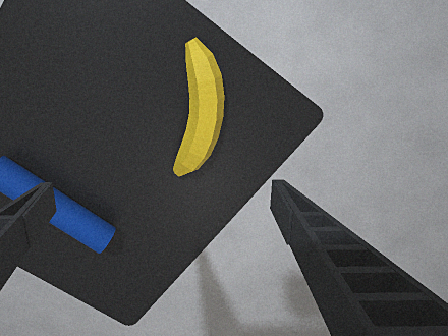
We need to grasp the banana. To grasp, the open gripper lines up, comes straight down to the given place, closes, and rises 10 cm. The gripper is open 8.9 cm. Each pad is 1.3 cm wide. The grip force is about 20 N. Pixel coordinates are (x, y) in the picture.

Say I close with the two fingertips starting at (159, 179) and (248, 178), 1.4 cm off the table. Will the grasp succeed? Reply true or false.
false
